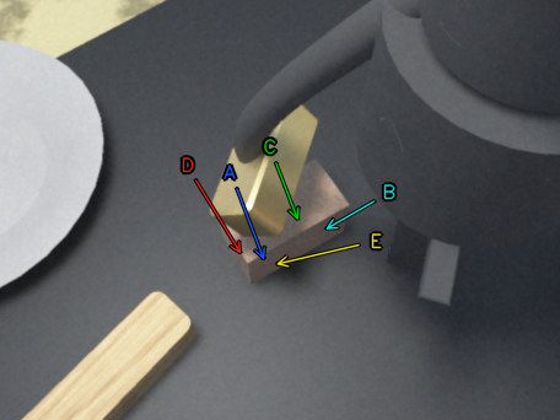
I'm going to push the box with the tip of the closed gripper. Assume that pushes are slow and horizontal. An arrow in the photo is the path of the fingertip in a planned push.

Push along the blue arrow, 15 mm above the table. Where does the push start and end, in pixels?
From (236, 188) to (263, 258)

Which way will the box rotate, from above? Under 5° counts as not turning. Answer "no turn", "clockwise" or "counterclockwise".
counterclockwise
